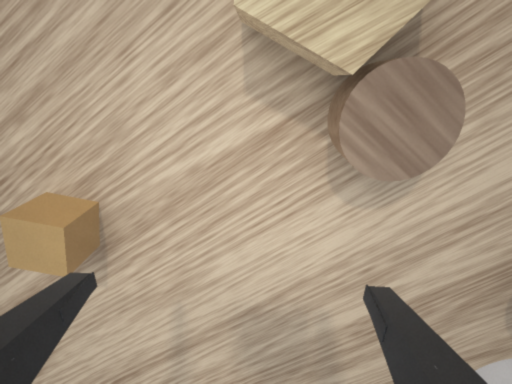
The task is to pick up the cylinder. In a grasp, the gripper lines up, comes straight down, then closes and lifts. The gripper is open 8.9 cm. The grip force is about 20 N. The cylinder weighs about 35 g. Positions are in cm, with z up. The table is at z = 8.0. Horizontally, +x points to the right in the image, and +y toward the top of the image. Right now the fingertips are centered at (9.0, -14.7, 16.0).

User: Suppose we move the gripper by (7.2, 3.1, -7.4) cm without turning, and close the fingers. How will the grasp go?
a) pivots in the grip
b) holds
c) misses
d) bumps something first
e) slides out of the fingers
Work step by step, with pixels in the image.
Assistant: Open fingertips: (294, 141) and (465, 147)
Their height above the table: 0.6 cm
Way in: clear.
The fingers overlap it by 2.0 cm from their tips.
Width at the pads: 4.9 cm
Once gripped, the pads press on it about 15° from head-on.
Weight: about 35 g
Center of mass: (388, 120), 1.3 cm horizontally from the middle of where it's gripped
The pads can hold that.
Answer: b
